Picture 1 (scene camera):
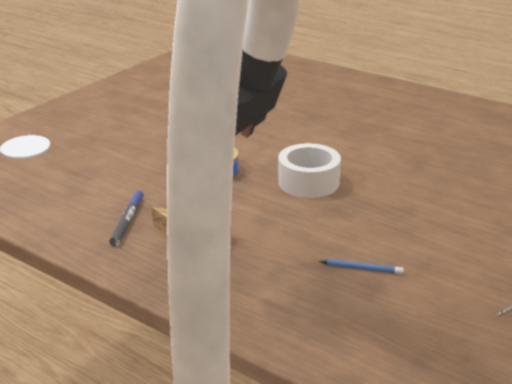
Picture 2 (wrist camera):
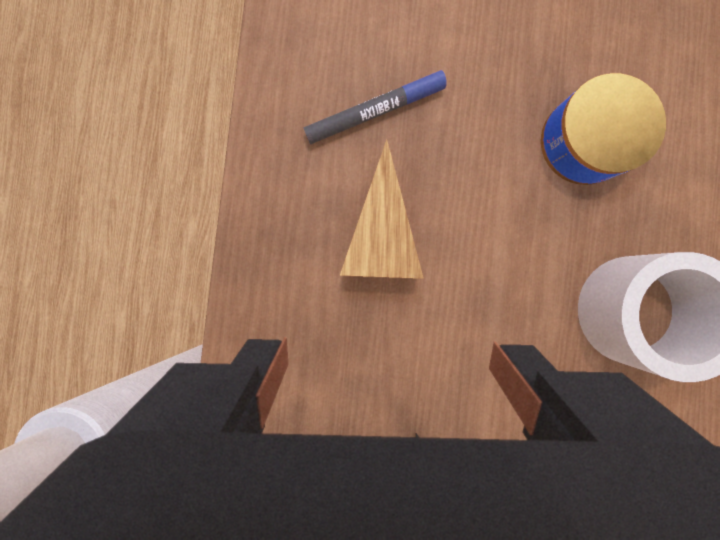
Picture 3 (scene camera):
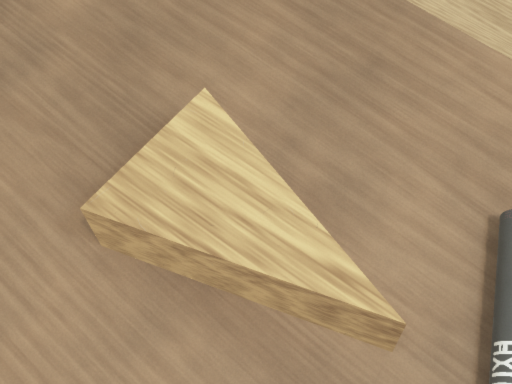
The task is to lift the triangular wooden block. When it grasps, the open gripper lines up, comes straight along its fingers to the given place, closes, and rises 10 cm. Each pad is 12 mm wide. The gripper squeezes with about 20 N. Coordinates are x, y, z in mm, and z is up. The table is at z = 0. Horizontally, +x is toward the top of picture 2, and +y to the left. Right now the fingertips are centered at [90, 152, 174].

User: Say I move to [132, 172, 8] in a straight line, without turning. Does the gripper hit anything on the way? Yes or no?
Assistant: Yes
